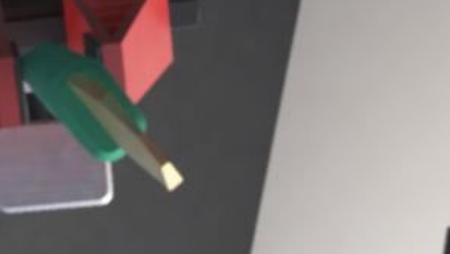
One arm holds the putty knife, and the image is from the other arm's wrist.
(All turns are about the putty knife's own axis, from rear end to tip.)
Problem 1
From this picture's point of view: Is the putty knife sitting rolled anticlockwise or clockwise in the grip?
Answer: anticlockwise
